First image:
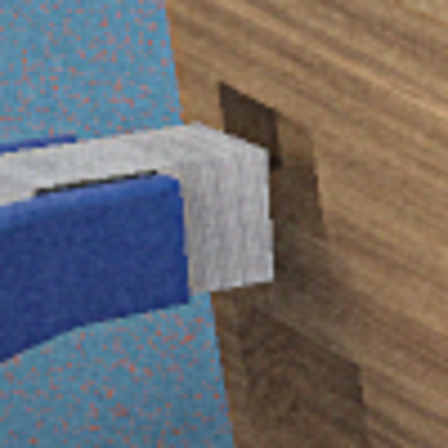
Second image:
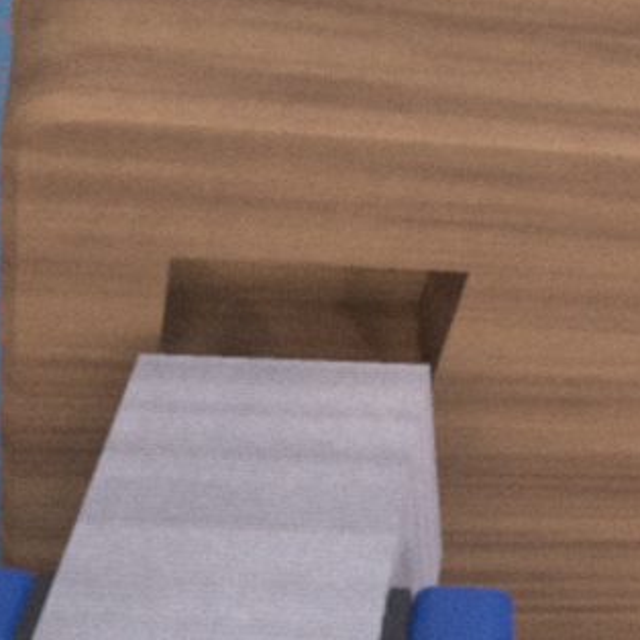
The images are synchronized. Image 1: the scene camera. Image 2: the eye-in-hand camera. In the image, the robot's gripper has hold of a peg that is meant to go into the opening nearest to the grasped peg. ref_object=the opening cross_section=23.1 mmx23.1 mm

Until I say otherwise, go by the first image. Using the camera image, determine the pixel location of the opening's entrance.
(271, 161)
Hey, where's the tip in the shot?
(235, 201)
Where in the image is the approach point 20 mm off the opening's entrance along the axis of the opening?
(180, 211)
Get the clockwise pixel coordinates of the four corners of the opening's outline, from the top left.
(216, 79), (311, 128), (326, 243), (233, 193)
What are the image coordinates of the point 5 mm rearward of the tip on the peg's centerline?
(208, 205)
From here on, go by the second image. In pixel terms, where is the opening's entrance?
(305, 342)
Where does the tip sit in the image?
(297, 458)
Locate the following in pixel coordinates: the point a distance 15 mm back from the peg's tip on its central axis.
(257, 615)
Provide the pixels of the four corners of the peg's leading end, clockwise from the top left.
(139, 354), (428, 365), (441, 554), (177, 543)
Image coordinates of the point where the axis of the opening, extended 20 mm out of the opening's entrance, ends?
(302, 574)
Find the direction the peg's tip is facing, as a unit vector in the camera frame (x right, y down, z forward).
[0.03, -0.57, 0.82]
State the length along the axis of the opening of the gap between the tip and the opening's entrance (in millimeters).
8.5 mm
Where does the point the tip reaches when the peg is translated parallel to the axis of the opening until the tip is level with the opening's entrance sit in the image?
(299, 366)
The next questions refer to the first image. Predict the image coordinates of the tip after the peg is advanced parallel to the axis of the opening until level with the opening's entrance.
(273, 180)
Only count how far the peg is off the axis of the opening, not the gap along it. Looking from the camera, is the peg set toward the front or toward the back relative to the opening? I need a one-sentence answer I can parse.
It is set toward the back.
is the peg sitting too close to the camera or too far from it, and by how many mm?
too far from the camera, 2.5 mm
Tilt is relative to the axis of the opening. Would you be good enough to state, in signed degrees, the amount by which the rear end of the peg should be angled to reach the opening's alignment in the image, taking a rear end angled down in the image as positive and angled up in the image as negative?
+17°
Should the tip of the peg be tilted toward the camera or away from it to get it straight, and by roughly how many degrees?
Away from the camera, 2°
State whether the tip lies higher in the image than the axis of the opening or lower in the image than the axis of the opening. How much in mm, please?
lower, 2.9 mm
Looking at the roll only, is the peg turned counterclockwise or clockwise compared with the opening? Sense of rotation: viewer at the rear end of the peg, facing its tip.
counterclockwise
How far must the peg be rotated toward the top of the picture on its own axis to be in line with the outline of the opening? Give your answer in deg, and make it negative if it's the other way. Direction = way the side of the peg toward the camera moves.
-13
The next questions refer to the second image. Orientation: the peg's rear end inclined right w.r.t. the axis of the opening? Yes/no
no
